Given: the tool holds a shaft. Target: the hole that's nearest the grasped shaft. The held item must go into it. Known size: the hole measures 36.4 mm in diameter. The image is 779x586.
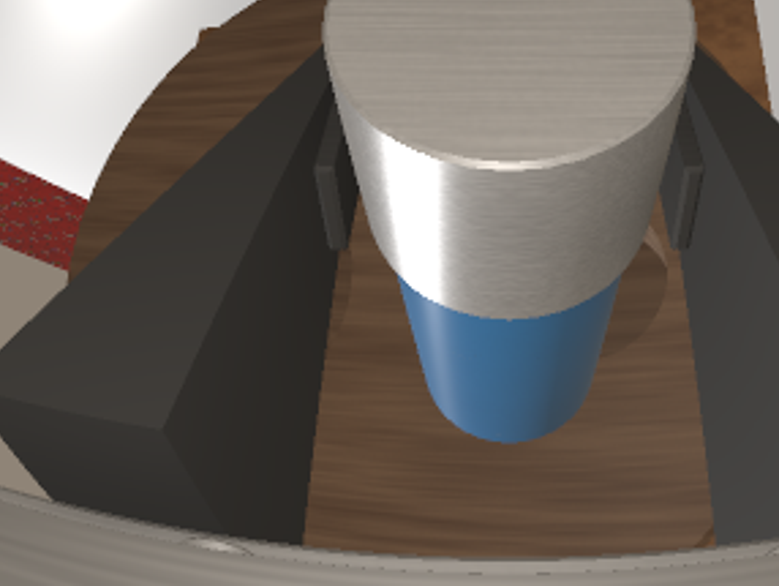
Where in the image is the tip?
[509, 364]

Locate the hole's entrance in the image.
[579, 276]

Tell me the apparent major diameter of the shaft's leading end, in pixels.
168 px

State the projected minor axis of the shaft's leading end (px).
151 px

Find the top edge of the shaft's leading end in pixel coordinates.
[509, 290]

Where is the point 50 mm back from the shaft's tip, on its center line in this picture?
[509, 249]

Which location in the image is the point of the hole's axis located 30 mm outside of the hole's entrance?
[551, 236]

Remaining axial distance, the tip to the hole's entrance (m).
0.0110 m

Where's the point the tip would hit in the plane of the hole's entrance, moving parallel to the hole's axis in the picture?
[522, 371]

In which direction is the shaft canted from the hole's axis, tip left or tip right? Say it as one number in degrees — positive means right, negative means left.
-13.4

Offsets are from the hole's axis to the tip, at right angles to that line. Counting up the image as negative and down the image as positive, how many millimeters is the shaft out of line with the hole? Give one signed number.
+19.6 mm

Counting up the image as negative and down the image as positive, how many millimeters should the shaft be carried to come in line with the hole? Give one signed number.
-19.6 mm

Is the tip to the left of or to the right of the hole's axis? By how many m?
left, 0.0122 m

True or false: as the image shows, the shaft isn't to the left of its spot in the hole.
False

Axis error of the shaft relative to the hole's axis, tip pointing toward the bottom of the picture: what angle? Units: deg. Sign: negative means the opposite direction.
10.8
